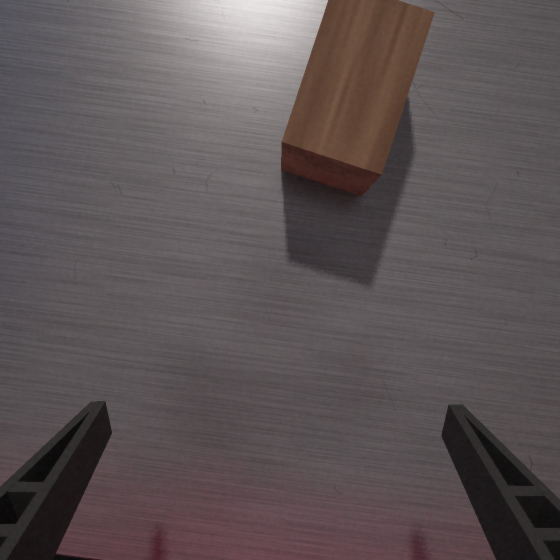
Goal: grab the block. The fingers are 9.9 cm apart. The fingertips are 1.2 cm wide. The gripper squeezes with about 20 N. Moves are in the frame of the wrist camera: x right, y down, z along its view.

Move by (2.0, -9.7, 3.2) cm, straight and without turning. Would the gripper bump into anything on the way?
No
